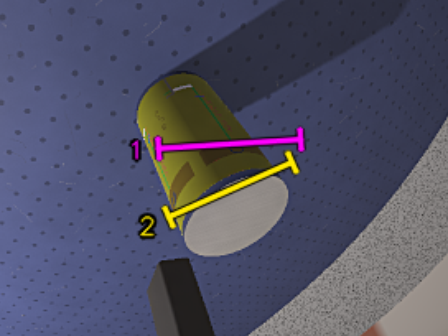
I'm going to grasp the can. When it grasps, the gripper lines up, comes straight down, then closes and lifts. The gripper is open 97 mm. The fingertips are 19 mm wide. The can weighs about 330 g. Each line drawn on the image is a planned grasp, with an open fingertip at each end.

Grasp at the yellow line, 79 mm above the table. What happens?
It slips out as the fingers close.
